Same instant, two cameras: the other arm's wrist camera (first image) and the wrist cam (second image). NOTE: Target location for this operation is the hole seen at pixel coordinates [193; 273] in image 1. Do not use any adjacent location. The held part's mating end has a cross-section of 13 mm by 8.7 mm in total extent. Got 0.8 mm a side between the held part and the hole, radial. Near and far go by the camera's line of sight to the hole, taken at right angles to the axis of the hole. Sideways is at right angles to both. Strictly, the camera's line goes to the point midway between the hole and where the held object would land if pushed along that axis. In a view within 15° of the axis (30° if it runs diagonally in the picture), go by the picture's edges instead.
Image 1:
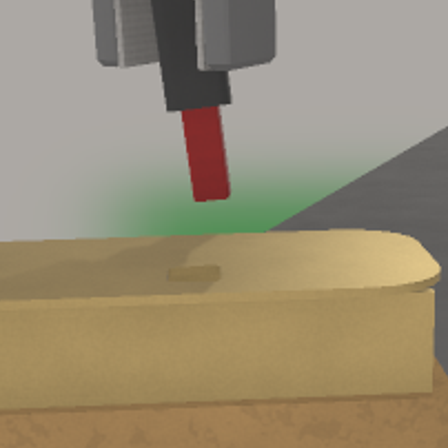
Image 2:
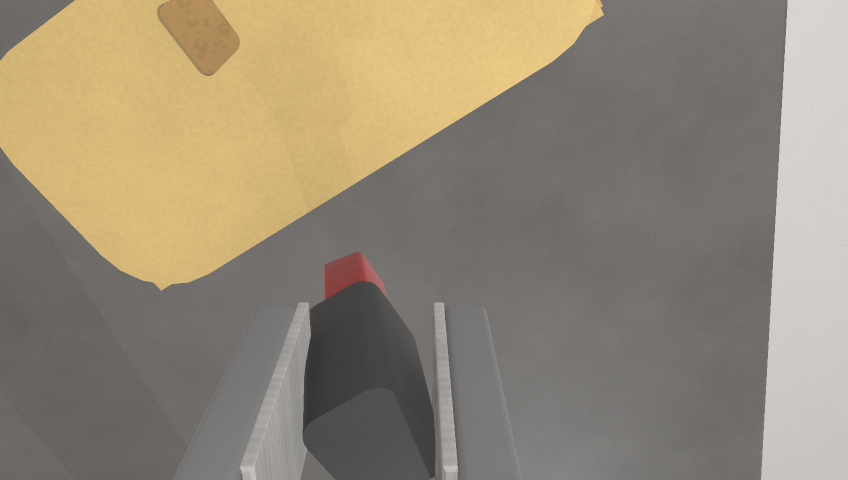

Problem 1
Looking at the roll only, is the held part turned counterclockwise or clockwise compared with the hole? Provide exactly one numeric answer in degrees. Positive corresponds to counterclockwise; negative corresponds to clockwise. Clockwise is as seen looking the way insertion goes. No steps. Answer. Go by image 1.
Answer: -2
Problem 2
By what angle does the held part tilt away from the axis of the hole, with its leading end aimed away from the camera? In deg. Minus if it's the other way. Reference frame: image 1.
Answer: -3
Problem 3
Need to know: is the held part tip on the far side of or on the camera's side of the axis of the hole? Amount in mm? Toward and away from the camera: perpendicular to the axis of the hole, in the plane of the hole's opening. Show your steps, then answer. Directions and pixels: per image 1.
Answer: Image 1: leading end at (213, 198), hole at (193, 273)
Image 2: leading end at (355, 277), hole at (201, 30)
Let g be the gap along the axis, d the offset away from image 1's camera, and s the offset to the right in image 1
s ≈ 4.9 mm
In image 1 it looks 18.0 mm out along the axis: 0.98 g + 0.22 d = 18.0
In image 2 it looks 56.1 mm across the axis (down is positive): 0.98 d + 0.17 s = 56.1
Solving: g = 5.7 mm, d = 56.4 mm
Answer: Far side, 56.4 mm
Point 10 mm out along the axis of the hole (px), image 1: (191, 222)
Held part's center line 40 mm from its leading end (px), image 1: (188, 24)
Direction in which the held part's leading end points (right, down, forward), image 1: [0.13, 0.95, 0.30]
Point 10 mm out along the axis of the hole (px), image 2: (185, 38)
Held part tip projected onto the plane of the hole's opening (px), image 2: (357, 265)
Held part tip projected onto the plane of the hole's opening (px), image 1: (214, 221)
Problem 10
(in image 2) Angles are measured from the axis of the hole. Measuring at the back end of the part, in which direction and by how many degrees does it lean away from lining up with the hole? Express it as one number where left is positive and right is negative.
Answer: -5°
